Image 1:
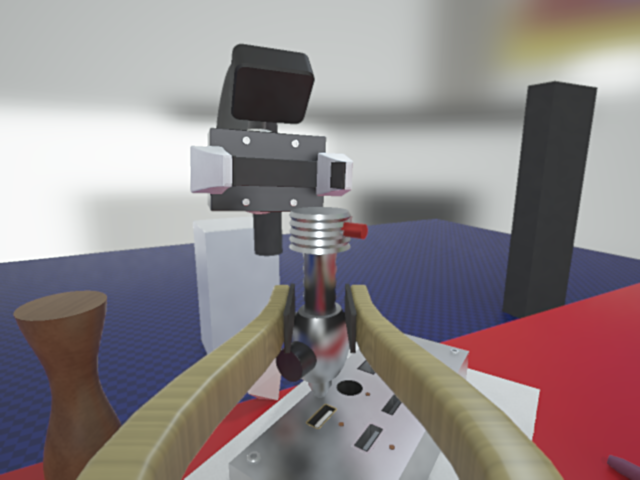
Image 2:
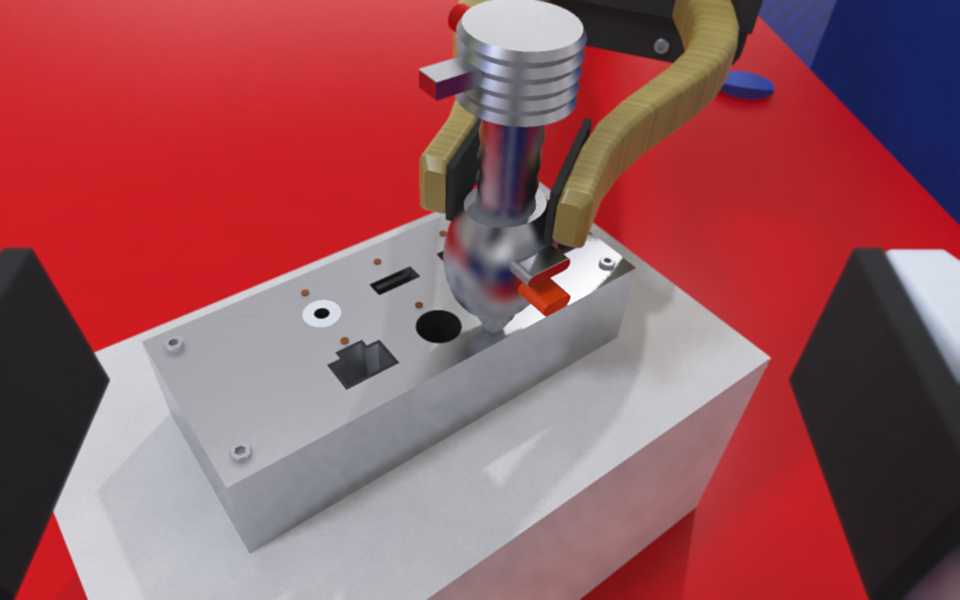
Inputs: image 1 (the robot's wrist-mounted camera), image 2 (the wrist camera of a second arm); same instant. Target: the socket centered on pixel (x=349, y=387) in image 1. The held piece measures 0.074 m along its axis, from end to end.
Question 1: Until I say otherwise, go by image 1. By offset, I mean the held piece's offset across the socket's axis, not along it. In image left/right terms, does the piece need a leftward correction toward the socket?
No
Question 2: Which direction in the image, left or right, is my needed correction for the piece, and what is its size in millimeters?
Right, 12 mm
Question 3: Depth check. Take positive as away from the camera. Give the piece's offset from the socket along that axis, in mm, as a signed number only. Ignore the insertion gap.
-5
